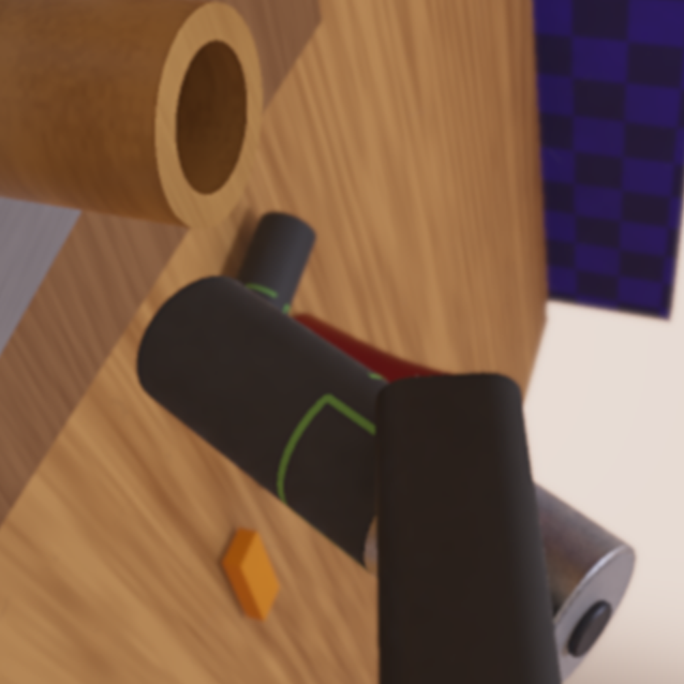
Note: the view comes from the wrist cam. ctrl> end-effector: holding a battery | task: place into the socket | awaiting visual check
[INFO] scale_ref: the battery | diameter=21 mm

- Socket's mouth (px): (213, 118)
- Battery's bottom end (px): (193, 338)
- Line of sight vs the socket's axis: 63 deg
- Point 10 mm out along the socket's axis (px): (273, 126)
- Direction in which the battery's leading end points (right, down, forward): [-0.73, -0.46, 0.50]
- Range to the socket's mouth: 17.2 cm
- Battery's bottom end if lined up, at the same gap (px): (252, 123)
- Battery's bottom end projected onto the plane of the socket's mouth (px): (153, 331)

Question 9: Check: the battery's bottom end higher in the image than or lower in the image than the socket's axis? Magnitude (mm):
32.9 mm lower

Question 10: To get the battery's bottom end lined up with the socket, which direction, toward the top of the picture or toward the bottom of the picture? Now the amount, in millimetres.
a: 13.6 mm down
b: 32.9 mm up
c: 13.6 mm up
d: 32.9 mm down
b

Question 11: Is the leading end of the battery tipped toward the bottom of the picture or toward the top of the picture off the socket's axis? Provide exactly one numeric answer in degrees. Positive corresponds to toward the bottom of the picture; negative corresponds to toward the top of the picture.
-18

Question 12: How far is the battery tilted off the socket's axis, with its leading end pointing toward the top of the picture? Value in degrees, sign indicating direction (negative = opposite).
18

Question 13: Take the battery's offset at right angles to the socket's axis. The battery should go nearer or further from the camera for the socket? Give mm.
Further, 9.0 mm.

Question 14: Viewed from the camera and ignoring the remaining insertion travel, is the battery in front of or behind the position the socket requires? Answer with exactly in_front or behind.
in_front

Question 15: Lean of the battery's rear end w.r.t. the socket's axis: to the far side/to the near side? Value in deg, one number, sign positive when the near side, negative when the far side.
17

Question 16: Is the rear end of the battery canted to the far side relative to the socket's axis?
No
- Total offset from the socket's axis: 34.1 mm
